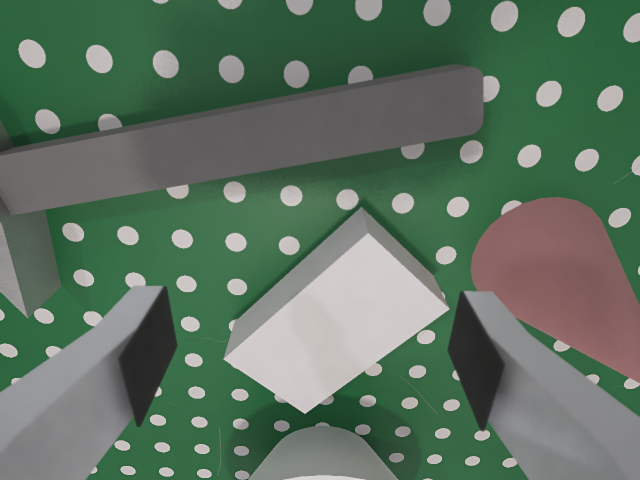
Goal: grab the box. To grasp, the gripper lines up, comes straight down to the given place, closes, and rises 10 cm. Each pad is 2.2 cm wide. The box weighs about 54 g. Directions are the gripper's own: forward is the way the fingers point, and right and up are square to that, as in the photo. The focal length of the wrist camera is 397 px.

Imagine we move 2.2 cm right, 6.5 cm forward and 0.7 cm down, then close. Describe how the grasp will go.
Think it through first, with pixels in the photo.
Open fingertips: [271, 240] and [456, 244]
Their height above the table: 3.8 cm
Way in: clear.
Between the pads: nothing. They close 0.6 cm short of it.
Answer: The fingers miss it, and close on air.
